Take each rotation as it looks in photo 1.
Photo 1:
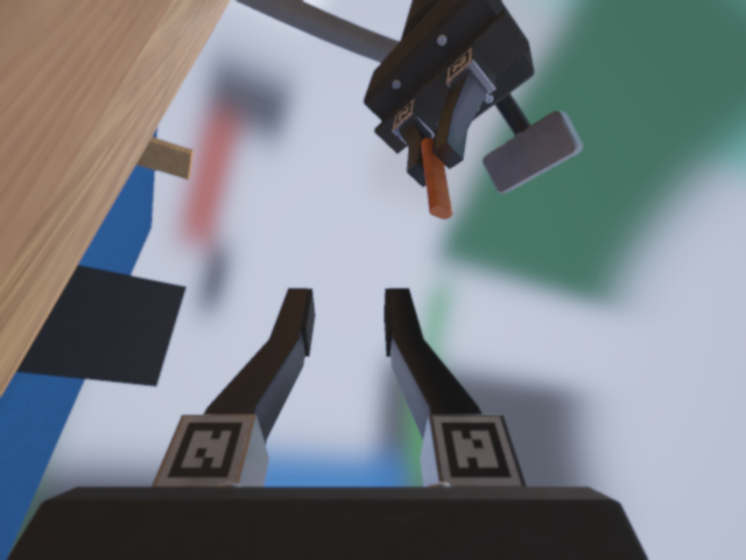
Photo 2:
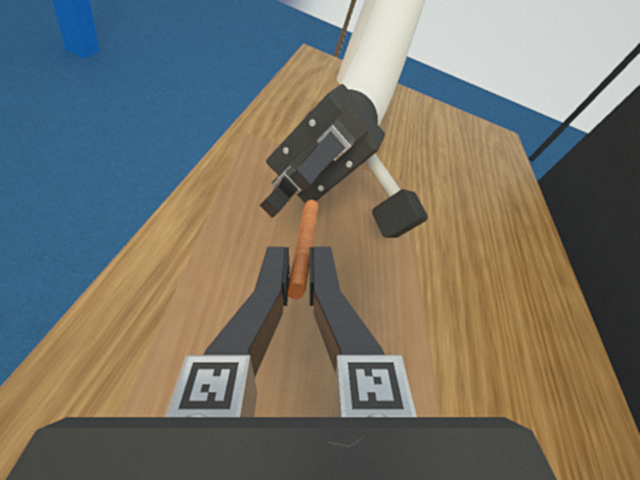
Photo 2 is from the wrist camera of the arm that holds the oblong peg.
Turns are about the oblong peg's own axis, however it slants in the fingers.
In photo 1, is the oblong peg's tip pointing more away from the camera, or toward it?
toward
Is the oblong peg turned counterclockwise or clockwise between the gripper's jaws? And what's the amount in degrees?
17 degrees counterclockwise
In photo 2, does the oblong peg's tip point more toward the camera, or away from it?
away
